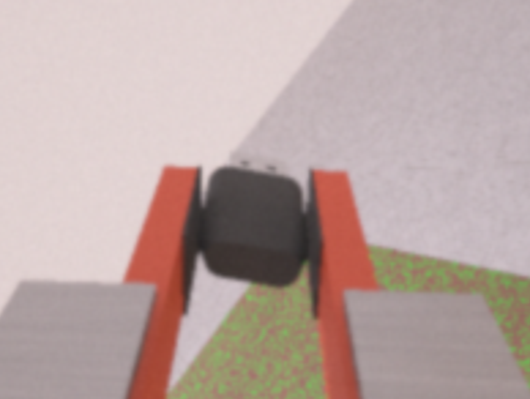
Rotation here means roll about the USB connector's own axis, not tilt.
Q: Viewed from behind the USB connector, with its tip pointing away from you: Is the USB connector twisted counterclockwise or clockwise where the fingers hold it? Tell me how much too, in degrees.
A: Clockwise, 10°
